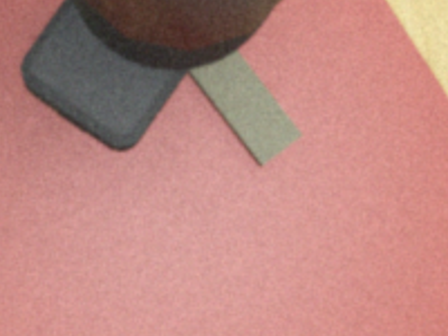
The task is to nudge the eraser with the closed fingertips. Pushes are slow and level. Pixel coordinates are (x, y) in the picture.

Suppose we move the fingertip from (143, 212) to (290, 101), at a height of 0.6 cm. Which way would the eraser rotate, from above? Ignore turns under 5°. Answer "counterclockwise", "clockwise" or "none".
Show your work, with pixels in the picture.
In the picture, it goes mostly right.
The center of mass is at (242, 101).
The push's line passes below the center of mass.
Pushing right, below the center of mass, turns it counterclockwise.
Answer: counterclockwise
